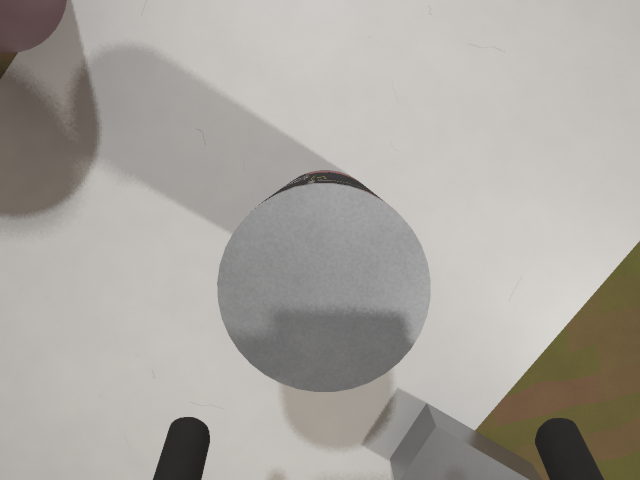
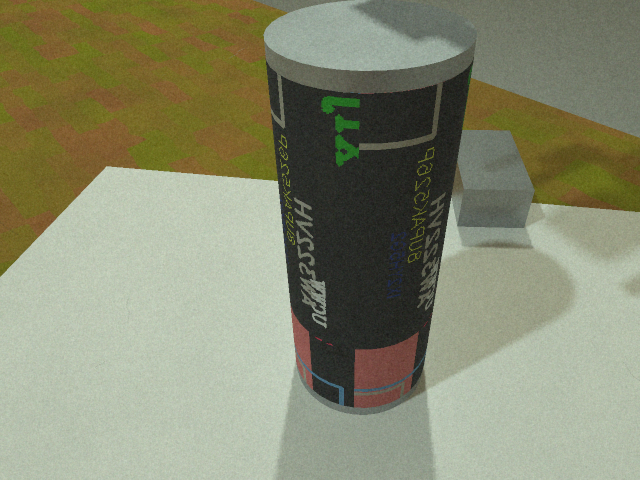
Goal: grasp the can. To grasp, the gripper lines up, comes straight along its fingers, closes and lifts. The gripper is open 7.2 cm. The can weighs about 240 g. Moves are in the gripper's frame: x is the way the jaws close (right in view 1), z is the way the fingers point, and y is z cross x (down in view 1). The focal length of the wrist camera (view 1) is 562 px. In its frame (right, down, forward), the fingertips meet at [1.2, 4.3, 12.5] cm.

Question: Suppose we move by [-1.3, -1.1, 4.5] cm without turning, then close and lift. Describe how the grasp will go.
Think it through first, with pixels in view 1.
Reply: Open fingertips: [189, 279] and [442, 279]
Their height above the table: 11.3 cm
Way in: clear.
The fingers overlap it by 2.4 cm from their tips.
Width at the pads: 5.2 cm
Once gripped, the pads press on it head-on.
Weight: about 240 g
Center of mass: [324, 247]
The pads can hold that.
Answer: It's held firmly, and lifts cleanly.

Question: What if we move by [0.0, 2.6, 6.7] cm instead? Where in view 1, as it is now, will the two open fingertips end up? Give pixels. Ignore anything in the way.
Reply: [252, 336] and [458, 336]

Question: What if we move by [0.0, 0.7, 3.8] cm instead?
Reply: [236, 347] and [486, 347]
